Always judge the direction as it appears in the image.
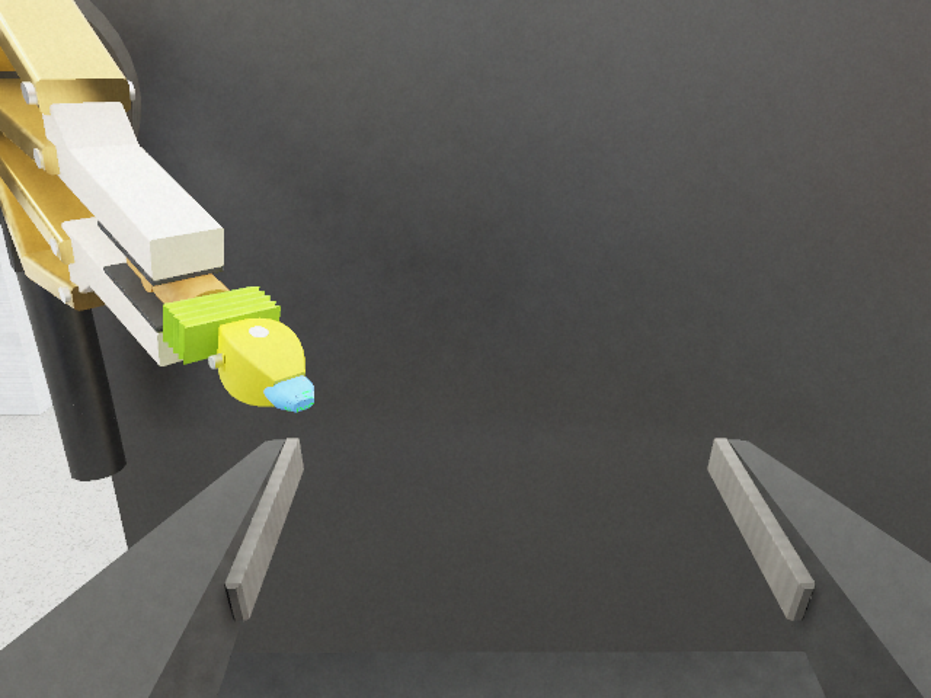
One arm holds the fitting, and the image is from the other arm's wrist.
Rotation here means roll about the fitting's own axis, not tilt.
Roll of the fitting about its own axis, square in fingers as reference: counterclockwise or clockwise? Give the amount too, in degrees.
3° clockwise
